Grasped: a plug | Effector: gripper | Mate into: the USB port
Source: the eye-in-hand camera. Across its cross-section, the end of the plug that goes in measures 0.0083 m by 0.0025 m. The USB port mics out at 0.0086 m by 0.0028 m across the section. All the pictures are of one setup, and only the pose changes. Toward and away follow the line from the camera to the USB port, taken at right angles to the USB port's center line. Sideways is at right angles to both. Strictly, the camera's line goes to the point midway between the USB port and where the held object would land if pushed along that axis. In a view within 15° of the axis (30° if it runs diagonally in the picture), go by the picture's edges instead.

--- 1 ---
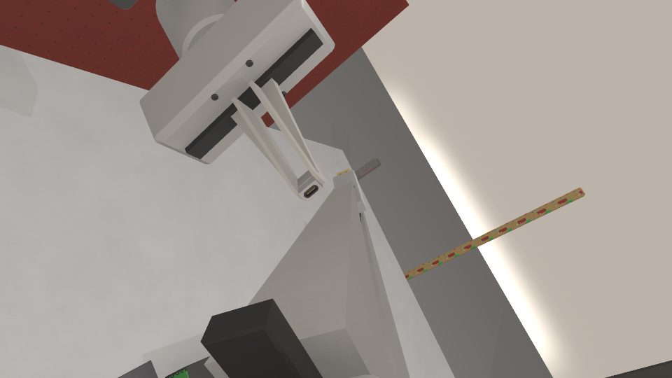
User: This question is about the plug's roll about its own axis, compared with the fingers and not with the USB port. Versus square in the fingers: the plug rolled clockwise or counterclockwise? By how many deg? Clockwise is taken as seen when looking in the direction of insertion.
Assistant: 0°
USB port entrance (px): x=311, y=191
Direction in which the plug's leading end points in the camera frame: [-0.09, -0.47, 0.88]
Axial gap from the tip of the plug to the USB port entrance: 8.2 mm

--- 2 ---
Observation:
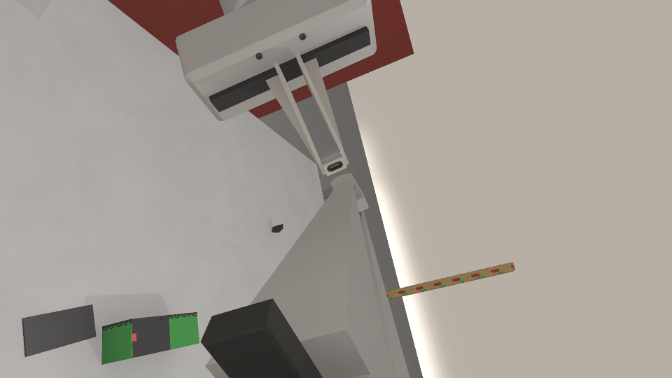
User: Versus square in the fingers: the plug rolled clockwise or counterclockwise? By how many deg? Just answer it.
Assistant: 0°
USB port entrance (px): x=335, y=166
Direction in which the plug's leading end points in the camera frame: [-0.16, -0.38, 0.91]
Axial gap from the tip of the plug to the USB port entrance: 19.5 mm

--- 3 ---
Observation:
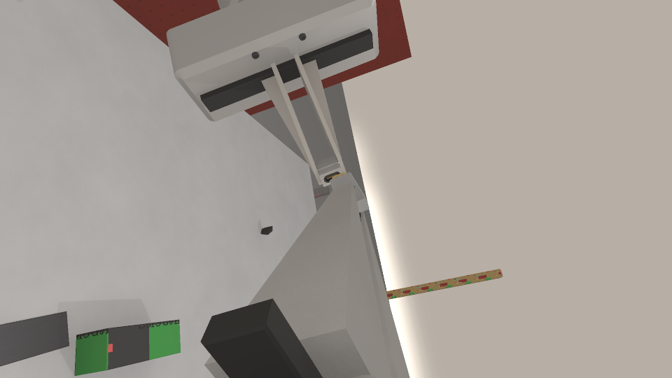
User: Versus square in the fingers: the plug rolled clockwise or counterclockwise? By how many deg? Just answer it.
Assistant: 3° clockwise
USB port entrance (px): x=332, y=177
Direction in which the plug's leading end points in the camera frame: [-0.19, -0.41, 0.89]
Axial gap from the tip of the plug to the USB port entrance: 5.4 mm

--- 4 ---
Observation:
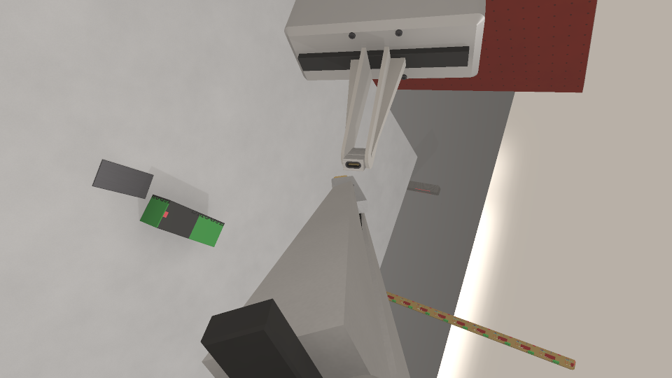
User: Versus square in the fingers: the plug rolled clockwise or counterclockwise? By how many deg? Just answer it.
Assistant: 18° clockwise
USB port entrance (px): x=353, y=165
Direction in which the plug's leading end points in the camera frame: [-0.16, -0.38, 0.91]
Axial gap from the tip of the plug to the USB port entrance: 25.4 mm

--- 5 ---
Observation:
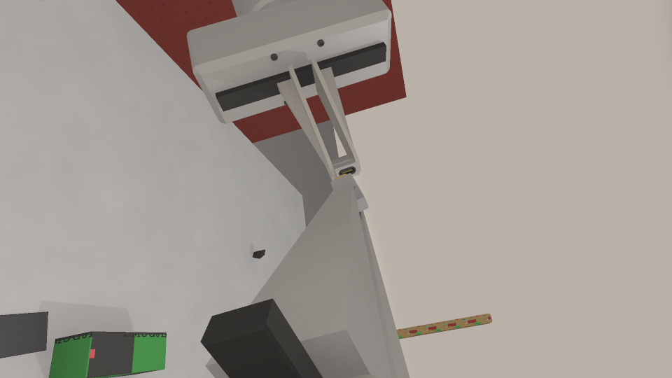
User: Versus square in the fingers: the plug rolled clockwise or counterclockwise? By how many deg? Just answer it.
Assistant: 0°
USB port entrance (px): x=347, y=171
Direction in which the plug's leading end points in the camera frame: [-0.16, -0.38, 0.91]
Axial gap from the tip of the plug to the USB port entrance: 3.7 mm

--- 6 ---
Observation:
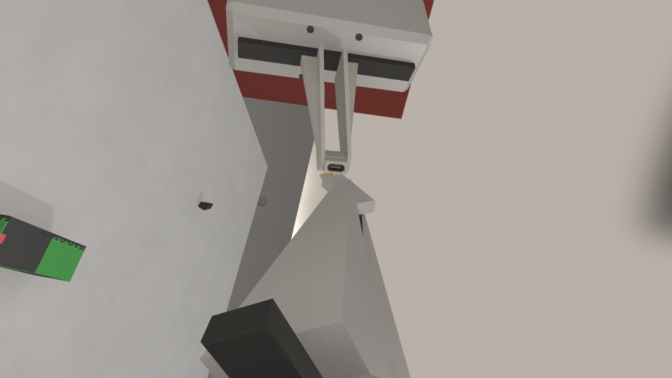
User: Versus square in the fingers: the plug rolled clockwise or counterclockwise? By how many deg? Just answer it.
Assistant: 25° clockwise
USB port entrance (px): x=336, y=167
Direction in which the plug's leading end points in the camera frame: [-0.47, -0.42, 0.78]
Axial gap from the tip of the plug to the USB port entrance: 7.9 mm
